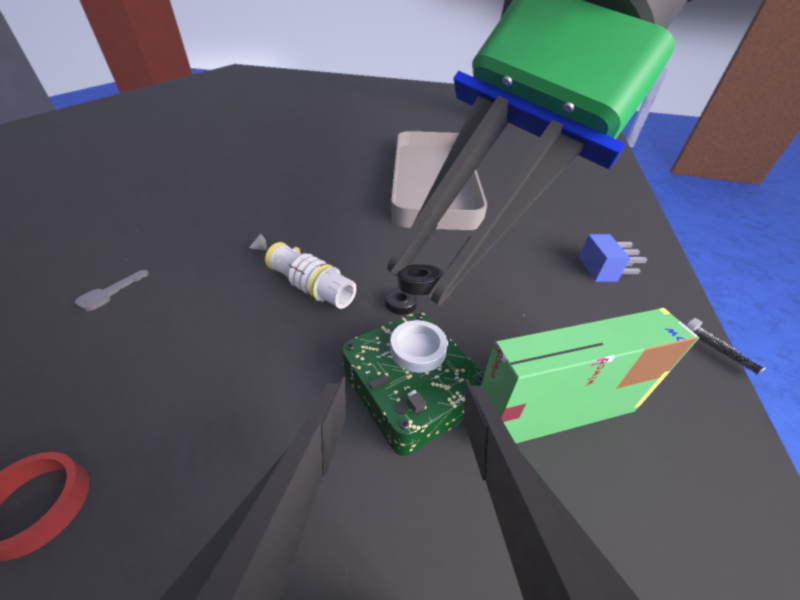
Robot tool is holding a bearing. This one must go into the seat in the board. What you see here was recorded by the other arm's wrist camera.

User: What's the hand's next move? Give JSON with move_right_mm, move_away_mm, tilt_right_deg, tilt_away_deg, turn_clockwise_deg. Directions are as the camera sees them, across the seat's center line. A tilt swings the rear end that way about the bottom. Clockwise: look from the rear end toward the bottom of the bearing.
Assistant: {"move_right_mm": 2.3, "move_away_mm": -12.0, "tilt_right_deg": 5, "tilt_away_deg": -13, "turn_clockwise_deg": 0}
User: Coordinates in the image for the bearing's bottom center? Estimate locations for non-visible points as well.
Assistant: (420, 284)
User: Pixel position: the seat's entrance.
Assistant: (418, 340)
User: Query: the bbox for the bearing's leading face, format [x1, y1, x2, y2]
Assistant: [398, 275, 442, 295]
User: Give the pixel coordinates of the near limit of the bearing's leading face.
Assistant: (418, 295)
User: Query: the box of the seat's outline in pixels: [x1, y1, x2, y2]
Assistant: [397, 325, 440, 357]
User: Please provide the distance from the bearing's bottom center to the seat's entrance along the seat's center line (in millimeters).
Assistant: 33 mm
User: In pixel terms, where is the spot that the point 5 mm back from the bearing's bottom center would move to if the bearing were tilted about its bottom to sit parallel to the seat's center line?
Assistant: (420, 277)
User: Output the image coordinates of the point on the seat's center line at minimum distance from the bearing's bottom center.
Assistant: (422, 299)
